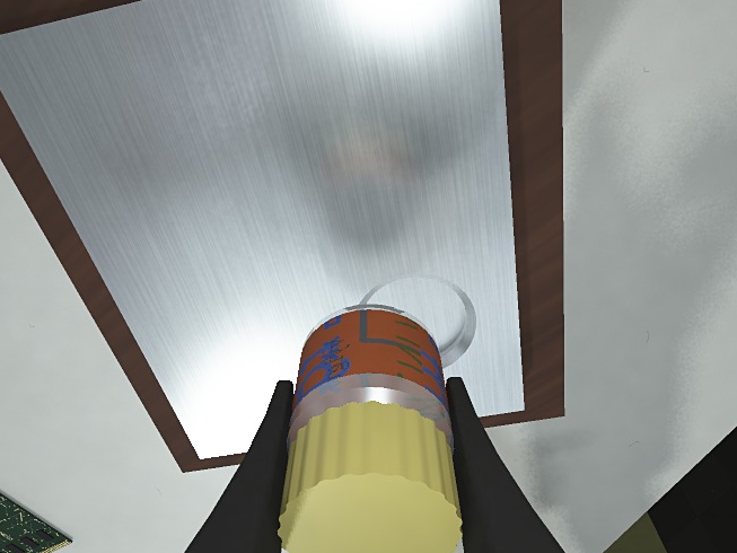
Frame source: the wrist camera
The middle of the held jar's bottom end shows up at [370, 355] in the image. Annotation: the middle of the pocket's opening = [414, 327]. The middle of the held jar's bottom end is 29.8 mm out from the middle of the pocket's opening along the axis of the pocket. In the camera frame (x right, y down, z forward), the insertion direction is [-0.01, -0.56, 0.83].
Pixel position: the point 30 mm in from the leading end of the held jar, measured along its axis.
[370, 491]
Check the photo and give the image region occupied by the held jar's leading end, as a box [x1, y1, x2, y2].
[314, 307, 427, 397]
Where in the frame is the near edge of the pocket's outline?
[411, 281]
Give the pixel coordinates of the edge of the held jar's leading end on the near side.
[365, 307]
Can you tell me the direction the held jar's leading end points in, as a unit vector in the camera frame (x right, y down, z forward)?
[0.00, -0.57, 0.82]
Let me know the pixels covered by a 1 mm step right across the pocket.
4.2
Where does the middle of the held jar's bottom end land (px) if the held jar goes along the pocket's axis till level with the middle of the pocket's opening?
[369, 274]
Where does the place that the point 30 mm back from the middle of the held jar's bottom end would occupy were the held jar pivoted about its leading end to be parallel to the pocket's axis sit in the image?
[372, 490]
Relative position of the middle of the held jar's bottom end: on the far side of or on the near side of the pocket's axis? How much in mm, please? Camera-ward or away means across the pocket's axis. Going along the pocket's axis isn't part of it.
near side, 16 mm
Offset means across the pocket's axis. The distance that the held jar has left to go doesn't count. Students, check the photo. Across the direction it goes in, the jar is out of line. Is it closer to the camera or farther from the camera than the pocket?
Closer
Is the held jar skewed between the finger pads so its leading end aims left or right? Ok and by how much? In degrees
right, 0.7°
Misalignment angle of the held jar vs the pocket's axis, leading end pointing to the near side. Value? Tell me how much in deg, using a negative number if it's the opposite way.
0.5
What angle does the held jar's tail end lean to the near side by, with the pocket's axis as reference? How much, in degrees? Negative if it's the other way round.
-0.5
